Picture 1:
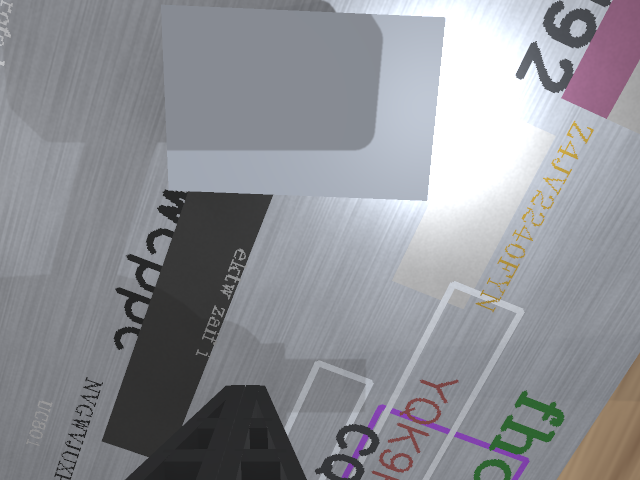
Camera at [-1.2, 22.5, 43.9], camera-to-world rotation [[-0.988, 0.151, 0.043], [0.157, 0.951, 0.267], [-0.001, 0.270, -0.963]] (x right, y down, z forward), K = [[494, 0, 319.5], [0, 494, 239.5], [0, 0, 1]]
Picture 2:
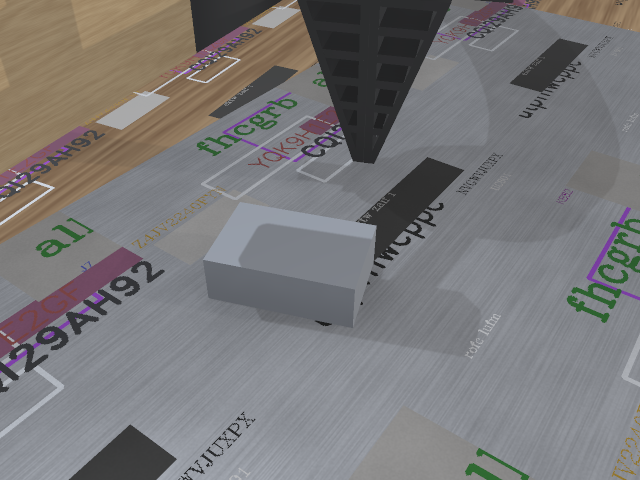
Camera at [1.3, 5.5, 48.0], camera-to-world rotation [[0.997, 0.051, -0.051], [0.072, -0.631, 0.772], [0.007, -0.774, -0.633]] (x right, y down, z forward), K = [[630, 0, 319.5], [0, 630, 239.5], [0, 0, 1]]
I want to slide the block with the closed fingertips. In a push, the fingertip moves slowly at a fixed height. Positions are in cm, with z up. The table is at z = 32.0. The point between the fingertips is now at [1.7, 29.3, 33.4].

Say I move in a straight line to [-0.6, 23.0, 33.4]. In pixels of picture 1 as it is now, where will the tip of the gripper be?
[296, 131]

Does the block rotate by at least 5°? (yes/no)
no
